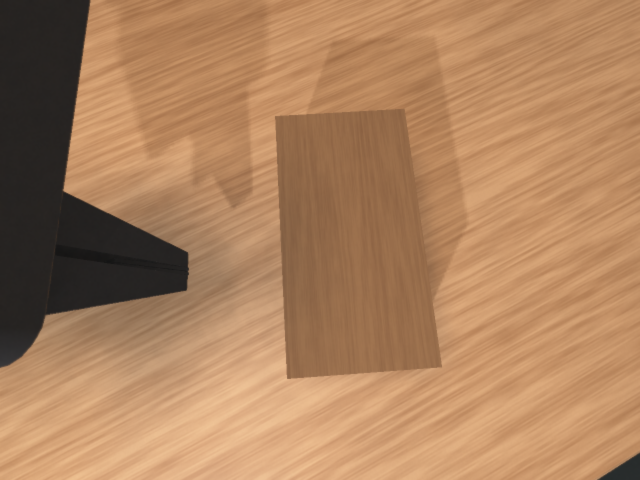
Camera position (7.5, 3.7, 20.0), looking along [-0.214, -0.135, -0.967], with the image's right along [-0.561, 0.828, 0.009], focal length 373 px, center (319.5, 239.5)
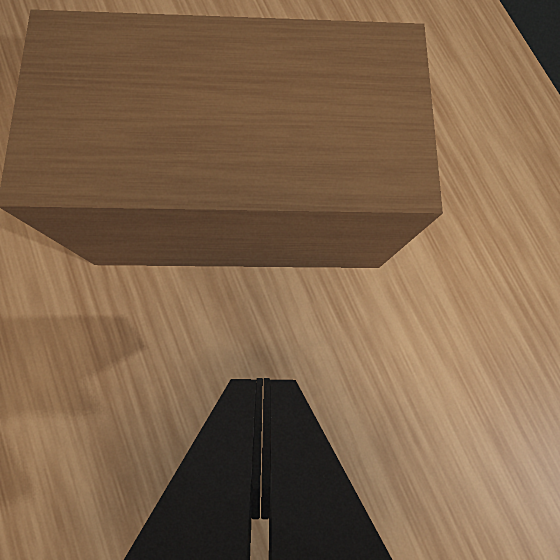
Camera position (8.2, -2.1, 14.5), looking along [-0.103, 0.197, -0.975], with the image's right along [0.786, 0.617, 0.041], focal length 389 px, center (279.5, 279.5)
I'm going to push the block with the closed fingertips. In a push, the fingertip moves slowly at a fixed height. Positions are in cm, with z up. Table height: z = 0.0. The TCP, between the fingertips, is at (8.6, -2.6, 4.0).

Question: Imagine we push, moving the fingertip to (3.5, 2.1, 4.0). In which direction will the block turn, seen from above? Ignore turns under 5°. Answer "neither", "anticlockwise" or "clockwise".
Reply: neither

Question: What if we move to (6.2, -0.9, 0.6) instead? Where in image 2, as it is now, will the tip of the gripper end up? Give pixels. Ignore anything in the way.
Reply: (241, 304)

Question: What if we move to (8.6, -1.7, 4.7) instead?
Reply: (286, 362)

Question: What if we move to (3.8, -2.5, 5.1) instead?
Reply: (111, 267)

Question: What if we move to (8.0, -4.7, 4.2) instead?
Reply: (194, 447)
